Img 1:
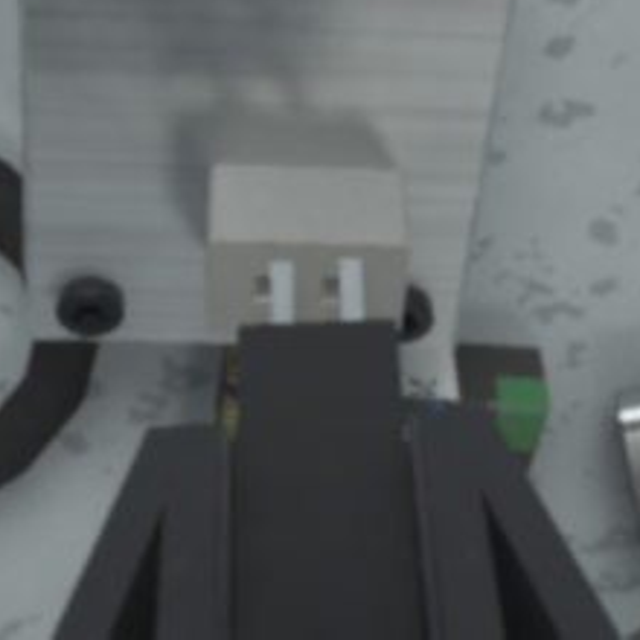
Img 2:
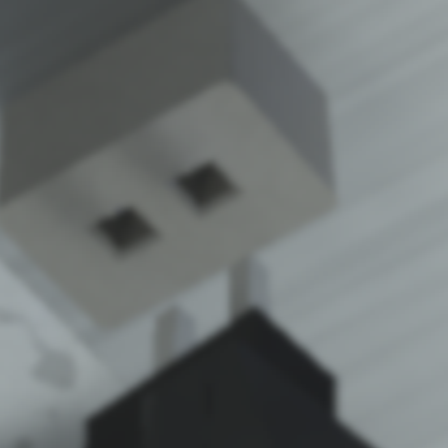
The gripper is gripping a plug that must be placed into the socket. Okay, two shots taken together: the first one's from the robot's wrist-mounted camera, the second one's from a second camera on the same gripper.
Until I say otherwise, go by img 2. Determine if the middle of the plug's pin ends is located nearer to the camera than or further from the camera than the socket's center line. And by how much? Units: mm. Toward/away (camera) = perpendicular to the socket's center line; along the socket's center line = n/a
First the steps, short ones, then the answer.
Img 2: tip at (211, 294), socket at (164, 210)
Img 1: tip at (315, 267), socket at (306, 290)
Let g be the gap along the axis, d the offset away from img 2's camera, and s the offset to the right in img 2
s ≈ 2.4 mm
In img 2 it looks 4.2 mm out along the axis: 0.67 g + 0.74 d - 0.01 s = 4.2
In img 1 it looks -1.7 mm out along the axis: 0.74 g - 0.51 d - 0.43 s = -1.7
Solving: g = 1.9 mm, d = 4.0 mm
Final answer: 4.0 mm further
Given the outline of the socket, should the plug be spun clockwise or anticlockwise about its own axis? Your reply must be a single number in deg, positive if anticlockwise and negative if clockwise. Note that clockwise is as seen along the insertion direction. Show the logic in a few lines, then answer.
Across its tip, its midline runs from (164, 326) to (260, 261)
Matched to the socket, that would run from (160, 322) to (264, 265)
So it's rolled about 6° anticlockwise
Final answer: -6
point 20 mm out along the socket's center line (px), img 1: (314, 517)
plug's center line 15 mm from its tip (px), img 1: (321, 441)
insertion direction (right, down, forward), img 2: [-0.01, -0.47, 0.88]
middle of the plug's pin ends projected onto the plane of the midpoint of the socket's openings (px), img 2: (211, 267)
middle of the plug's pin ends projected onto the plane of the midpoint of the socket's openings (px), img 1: (314, 248)
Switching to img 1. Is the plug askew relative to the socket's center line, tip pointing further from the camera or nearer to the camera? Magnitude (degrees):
3 degrees nearer
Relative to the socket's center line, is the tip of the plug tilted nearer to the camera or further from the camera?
nearer
